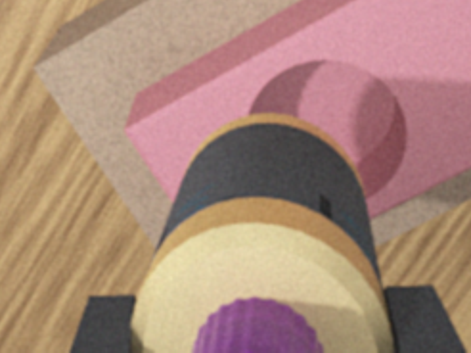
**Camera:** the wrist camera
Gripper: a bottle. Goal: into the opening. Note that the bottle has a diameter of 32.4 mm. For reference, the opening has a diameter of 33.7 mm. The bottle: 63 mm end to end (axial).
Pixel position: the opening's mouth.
[325, 135]

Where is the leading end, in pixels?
[272, 200]

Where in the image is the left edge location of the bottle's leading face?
[193, 203]

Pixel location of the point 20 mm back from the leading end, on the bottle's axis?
[268, 249]

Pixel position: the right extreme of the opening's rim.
[406, 130]

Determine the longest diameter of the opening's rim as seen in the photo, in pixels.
161

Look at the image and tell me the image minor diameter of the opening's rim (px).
148

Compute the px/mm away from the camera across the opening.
4.4

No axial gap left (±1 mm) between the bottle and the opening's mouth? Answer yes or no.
no

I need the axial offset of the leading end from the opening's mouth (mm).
29.7

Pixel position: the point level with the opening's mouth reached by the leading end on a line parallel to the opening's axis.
[270, 125]

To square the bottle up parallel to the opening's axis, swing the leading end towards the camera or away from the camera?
towards

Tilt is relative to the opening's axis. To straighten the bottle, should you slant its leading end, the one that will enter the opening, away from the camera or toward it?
toward

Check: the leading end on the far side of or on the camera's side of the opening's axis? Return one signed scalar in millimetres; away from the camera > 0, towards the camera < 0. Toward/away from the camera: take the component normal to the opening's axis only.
-3.0

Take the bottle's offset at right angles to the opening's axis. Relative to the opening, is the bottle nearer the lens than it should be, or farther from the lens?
Nearer
